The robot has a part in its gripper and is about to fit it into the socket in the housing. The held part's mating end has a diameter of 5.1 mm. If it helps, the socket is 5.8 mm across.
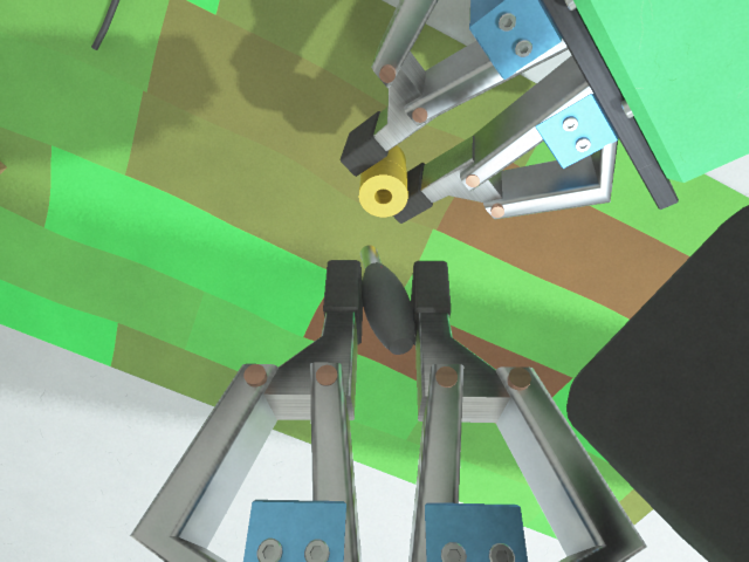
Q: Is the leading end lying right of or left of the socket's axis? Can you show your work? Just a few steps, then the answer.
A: Leading end at [368, 251], socket at [383, 196]
Gap along the axis ≈ 28.9 mm
Pushed straight in, it lands at [371, 197]
Its miss has a component of 12.1 px left
Scale that way ≈ 3.03 px/mm
Offset = 12.1 / 3.03 = 4.0 mm
=> left
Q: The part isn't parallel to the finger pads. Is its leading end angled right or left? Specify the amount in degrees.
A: left, 14 degrees
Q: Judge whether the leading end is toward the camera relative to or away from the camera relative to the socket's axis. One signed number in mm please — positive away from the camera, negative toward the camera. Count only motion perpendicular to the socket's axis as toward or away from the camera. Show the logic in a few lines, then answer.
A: Leading end at [368, 251], socket at [383, 196]
Gap along the axis ≈ 28.9 mm
Pushed straight in, it lands at [371, 197]
Its miss has a component of 1.1 px away from the camera
Scale that way ≈ 2.61 px/mm
Offset = 1.1 / 2.61 = 0.4 mm
=> 0.4
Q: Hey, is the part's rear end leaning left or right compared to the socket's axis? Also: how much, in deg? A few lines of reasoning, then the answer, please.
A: Leading end at [368, 251]
30 mm back along its center line: [394, 326]
If it were straight, that would be at [364, 328]
The difference has a component of 30.4 px right
At about 4.14 px/mm, that's 30.4 / 4.14 = 7.3 mm
Its rear end leans asin(7.3 / 30) = 14° that way, so its leading end points left
=> right, 14 degrees
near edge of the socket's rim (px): [383, 189]
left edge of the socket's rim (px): [374, 196]
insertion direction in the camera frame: [0.02, -0.66, 0.75]
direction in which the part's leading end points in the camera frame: [-0.22, -0.65, 0.73]
